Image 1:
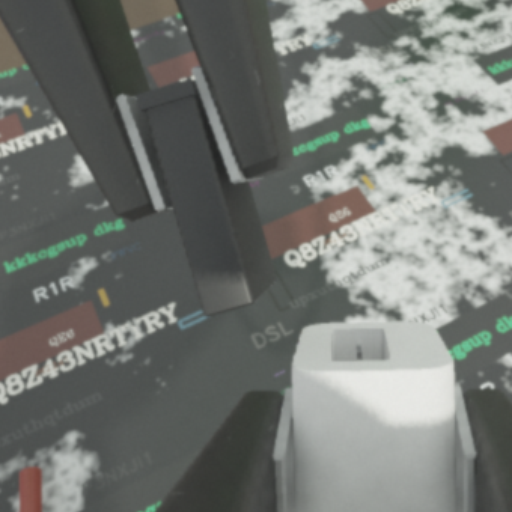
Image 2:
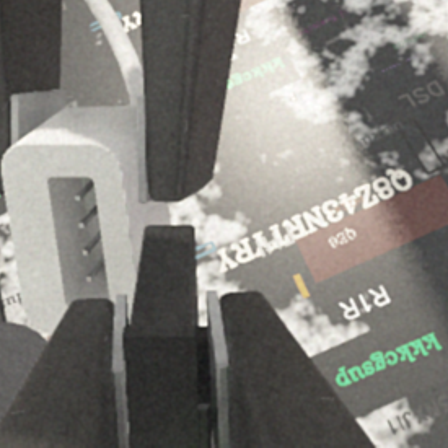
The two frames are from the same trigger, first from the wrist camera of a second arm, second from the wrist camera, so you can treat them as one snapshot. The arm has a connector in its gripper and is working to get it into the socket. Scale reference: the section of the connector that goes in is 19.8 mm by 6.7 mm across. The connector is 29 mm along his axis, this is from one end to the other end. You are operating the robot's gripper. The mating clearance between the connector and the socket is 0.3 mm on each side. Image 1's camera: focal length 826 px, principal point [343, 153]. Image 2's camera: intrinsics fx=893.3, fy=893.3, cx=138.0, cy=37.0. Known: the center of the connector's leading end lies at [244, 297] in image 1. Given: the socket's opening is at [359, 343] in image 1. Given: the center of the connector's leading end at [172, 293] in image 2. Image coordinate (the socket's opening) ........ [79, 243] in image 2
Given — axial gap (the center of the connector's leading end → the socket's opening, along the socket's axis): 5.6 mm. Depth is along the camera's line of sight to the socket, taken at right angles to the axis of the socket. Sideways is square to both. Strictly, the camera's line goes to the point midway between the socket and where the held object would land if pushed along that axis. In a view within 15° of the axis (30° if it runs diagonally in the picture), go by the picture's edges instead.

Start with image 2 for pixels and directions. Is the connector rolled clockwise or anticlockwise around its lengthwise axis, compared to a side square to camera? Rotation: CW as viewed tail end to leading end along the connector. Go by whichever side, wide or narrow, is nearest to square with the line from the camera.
Anticlockwise
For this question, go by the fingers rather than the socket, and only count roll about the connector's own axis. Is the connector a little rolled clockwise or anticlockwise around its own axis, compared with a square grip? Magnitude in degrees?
0°
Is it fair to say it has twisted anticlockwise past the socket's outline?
No
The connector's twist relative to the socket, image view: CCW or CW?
CW
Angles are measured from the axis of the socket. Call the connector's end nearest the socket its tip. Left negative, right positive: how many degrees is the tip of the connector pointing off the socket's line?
-12°
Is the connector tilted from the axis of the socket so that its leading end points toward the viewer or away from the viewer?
Away
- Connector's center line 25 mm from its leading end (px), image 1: [192, 119]
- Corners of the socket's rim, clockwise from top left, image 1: [332, 329], [383, 327], [391, 360], [329, 361]
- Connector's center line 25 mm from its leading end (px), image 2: [164, 410]
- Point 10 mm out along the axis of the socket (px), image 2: [50, 276]
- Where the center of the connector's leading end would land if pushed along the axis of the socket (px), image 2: [184, 273]
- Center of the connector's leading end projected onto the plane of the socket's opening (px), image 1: [244, 339]
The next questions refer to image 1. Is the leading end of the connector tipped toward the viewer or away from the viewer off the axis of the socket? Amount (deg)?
Toward, 1°
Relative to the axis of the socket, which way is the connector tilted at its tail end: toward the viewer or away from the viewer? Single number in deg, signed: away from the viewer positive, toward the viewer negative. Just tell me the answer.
1
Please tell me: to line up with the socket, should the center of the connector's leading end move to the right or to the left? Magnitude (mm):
Right, 15.0 mm
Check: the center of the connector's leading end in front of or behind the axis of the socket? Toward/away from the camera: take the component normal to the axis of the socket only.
Behind
